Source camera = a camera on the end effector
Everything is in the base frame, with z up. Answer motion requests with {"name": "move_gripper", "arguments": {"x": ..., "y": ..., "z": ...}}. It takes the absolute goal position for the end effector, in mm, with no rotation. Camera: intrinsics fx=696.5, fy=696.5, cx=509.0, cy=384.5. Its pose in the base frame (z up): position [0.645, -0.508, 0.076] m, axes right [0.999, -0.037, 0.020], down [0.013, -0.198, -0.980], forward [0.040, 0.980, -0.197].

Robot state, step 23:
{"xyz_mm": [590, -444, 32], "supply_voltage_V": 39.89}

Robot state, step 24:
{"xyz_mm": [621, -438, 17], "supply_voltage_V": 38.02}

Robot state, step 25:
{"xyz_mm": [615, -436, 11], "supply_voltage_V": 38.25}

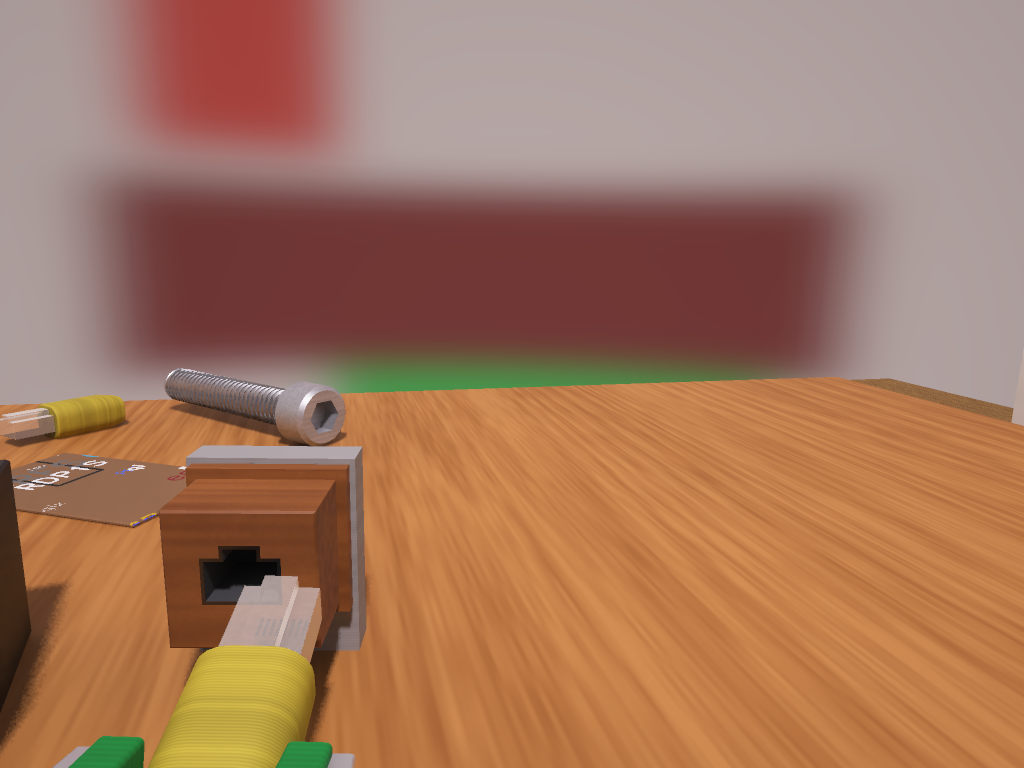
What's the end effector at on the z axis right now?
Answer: 11

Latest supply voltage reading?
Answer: 38.25 V

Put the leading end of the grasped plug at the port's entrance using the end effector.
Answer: {"name": "move_gripper", "arguments": {"x": 606, "y": -429, "z": 11}}

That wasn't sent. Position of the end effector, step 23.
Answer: [590, -444, 32]

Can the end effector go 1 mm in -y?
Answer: {"name": "move_gripper", "arguments": {"x": 615, "y": -437, "z": 11}}
